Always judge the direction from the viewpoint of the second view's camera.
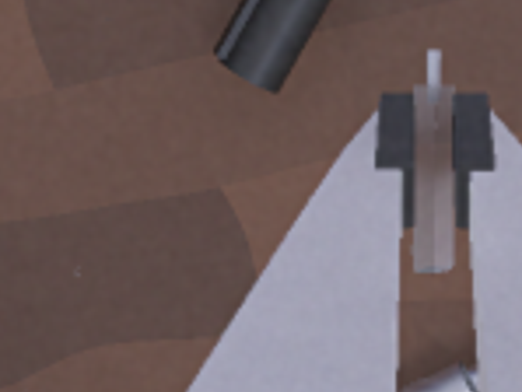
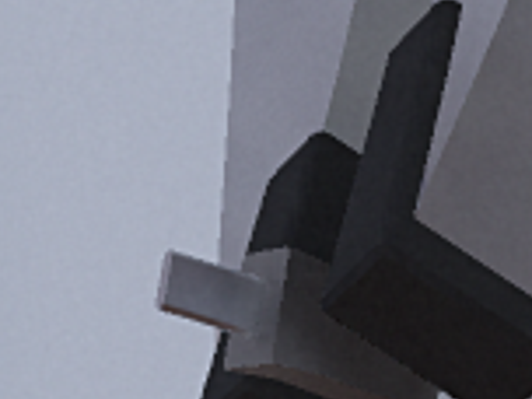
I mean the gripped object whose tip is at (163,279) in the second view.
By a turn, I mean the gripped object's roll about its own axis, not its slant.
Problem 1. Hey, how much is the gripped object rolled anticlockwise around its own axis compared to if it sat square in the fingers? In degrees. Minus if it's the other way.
-32
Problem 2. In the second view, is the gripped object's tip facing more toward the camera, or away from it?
Toward
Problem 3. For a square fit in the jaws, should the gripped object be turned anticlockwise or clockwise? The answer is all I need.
Anticlockwise
